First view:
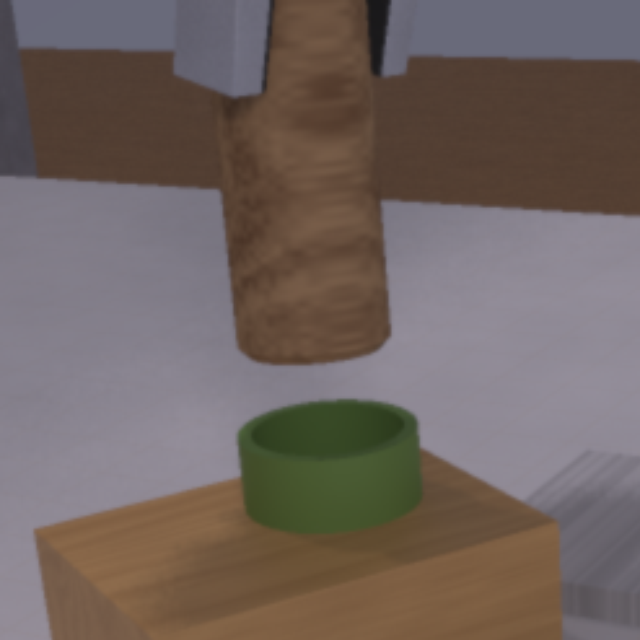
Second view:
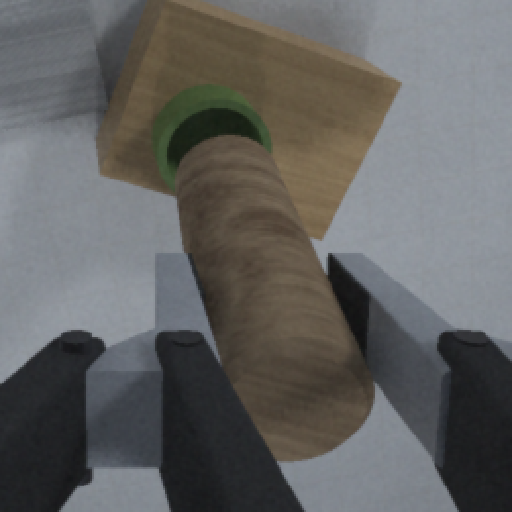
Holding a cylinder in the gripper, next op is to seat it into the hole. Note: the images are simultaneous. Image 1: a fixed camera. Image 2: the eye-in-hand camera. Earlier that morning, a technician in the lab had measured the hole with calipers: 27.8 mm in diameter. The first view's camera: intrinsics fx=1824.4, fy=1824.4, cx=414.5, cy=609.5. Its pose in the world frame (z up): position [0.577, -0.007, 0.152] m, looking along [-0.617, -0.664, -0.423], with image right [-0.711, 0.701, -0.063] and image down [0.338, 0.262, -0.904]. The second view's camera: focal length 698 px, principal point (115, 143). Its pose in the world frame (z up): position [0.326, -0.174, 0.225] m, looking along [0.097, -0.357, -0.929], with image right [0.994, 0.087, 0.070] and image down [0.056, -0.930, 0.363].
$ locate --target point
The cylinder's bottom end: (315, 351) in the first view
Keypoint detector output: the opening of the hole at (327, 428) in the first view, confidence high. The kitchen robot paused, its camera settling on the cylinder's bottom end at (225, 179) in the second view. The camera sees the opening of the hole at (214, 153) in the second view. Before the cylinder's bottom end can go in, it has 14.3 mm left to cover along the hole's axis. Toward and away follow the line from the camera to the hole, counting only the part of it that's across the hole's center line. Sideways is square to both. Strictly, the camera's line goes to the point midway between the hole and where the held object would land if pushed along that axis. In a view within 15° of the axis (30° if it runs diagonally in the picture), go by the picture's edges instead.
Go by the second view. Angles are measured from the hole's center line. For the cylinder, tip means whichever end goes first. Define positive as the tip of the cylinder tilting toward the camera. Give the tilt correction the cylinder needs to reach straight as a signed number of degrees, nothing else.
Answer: -1.7

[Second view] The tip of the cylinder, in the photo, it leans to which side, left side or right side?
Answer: right

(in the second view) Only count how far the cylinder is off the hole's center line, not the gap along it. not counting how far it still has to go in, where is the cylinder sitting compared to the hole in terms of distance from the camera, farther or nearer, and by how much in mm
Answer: farther, 1.2 mm

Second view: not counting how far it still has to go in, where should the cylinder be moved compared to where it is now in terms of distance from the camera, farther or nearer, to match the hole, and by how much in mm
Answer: nearer, 1.2 mm

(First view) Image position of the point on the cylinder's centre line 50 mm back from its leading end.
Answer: (288, 58)

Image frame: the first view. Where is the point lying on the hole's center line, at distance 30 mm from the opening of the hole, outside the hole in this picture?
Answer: (313, 265)

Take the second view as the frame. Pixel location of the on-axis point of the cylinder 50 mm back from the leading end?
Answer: (260, 297)

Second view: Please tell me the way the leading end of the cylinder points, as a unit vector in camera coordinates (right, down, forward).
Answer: [0.00, -0.43, 0.90]

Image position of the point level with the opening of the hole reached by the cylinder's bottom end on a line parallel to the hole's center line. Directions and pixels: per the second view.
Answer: (214, 158)

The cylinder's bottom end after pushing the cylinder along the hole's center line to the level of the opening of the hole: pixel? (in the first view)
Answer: (322, 427)
